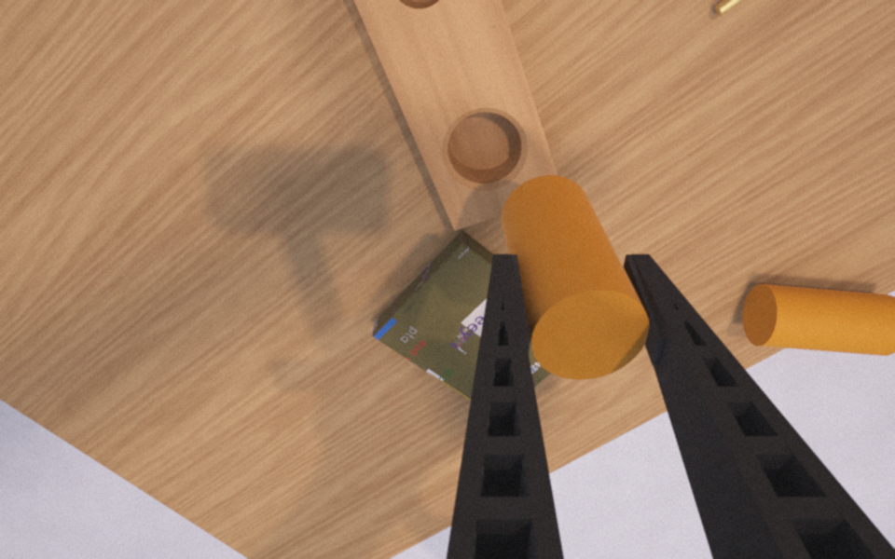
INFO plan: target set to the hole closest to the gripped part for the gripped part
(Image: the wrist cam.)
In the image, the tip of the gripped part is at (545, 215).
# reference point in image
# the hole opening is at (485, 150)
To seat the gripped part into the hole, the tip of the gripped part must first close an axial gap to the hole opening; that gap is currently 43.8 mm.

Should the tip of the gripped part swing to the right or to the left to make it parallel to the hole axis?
right

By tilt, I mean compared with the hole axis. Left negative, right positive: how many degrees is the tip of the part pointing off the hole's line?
-2°

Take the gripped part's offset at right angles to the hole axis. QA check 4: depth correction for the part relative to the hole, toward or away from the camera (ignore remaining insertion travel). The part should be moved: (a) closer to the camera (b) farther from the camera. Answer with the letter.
a

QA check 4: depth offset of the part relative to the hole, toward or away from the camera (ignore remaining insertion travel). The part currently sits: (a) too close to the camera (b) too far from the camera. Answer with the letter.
b

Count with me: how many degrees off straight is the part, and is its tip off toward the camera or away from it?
5 degrees, toward the camera.

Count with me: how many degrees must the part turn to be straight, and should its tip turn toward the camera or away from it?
5 degrees, away from the camera.
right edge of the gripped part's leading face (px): (589, 204)
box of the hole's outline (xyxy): [447, 113, 522, 185]
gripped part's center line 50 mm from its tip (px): (587, 329)
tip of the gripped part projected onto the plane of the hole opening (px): (528, 161)
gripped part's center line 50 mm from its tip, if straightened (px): (577, 315)
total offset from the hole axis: 15.4 mm
